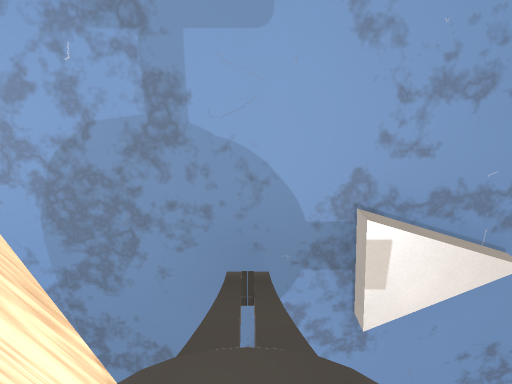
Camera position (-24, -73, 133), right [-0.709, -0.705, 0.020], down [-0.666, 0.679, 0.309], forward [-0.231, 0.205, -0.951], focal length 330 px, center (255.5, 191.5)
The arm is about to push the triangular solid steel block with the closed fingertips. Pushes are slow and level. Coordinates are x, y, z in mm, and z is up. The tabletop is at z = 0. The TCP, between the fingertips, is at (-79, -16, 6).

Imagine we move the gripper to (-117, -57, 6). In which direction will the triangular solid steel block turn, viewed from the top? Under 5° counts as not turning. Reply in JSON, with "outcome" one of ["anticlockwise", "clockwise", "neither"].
{"outcome": "neither"}
